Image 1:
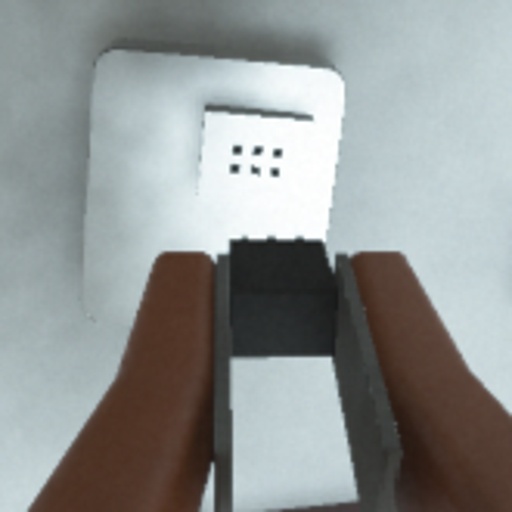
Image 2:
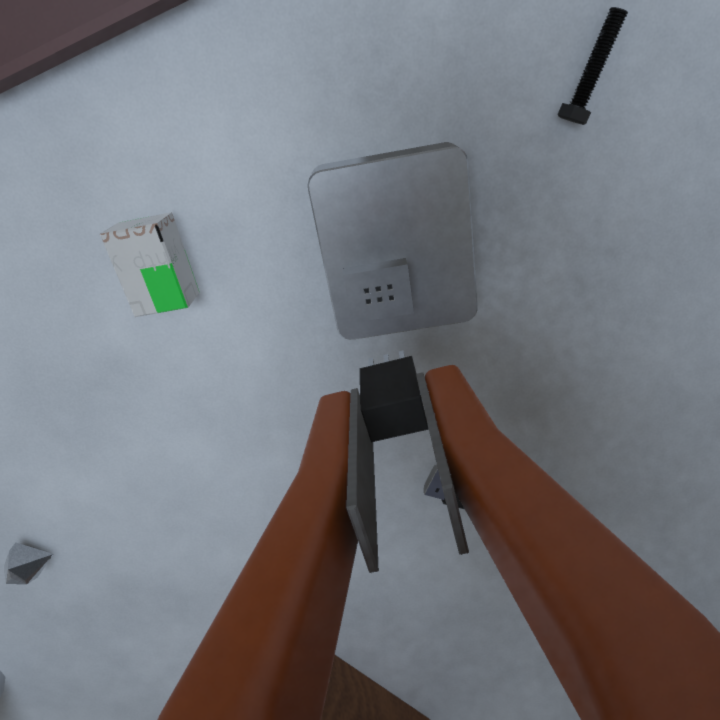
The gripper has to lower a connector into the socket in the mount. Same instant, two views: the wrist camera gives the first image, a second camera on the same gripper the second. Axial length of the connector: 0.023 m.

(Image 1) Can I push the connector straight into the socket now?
Not yet. Twist the connector 5.6° clockwise, as seen from its back end. Then slide it straight in.
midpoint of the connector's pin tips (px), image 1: [271, 250]
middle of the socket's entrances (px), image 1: [256, 160]
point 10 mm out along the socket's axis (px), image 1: [259, 177]
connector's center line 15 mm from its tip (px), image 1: [278, 297]
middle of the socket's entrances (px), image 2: [379, 294]
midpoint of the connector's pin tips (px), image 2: [388, 363]
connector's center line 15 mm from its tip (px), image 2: [392, 398]
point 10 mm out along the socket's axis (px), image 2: [380, 307]
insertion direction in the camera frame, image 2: [-0.01, -0.47, 0.88]
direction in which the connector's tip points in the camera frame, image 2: [-0.01, -0.47, 0.88]
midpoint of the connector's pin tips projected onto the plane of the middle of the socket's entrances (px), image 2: [379, 294]
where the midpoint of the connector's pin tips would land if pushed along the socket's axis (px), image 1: [256, 161]
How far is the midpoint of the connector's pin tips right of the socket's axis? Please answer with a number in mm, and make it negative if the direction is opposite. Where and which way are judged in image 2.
0.1
